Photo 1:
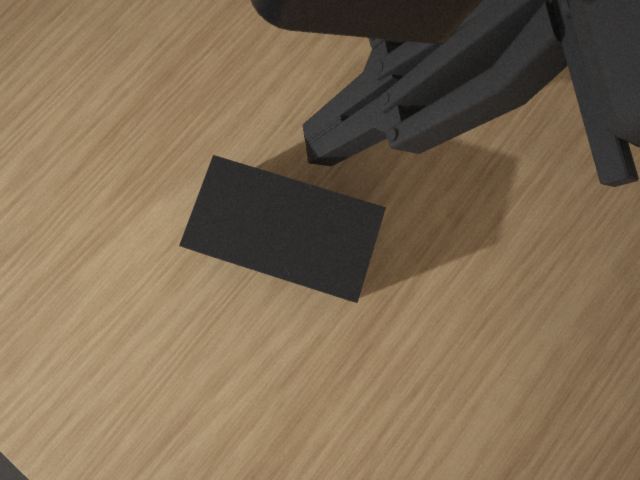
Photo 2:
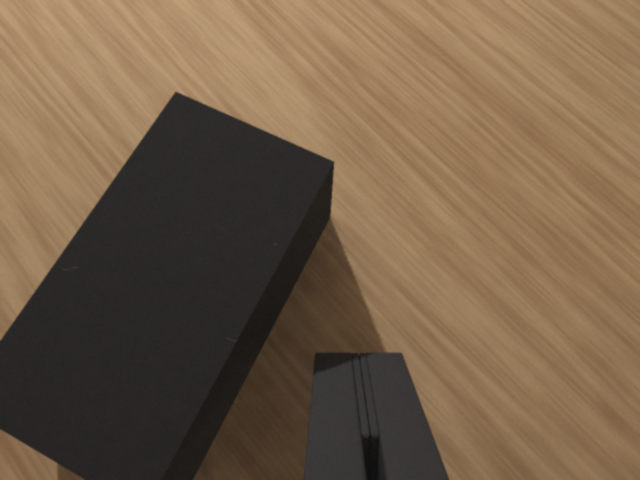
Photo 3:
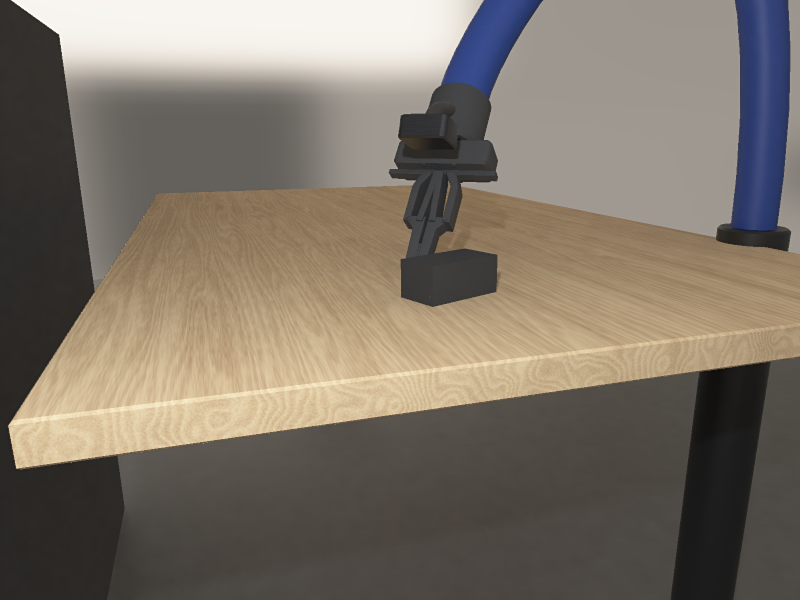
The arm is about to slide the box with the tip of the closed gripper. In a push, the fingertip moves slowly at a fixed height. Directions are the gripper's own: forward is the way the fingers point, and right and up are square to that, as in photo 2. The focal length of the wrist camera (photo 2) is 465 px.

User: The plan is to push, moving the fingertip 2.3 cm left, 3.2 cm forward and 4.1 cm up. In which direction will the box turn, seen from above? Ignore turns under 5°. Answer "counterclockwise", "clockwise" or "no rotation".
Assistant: counterclockwise
